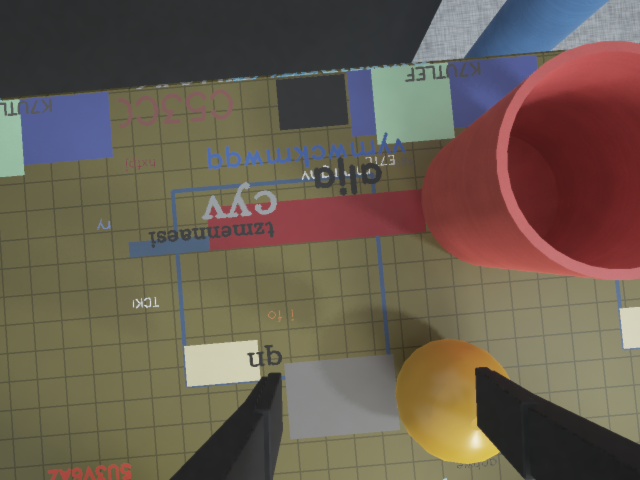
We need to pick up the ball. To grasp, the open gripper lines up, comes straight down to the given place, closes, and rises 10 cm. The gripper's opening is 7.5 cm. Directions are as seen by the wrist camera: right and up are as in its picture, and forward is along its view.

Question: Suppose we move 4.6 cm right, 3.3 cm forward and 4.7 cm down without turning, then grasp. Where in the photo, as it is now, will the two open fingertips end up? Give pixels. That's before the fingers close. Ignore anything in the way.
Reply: (385, 470) and (543, 466)

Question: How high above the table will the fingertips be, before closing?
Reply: 3.2 cm

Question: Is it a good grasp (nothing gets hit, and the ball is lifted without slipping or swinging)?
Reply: No.
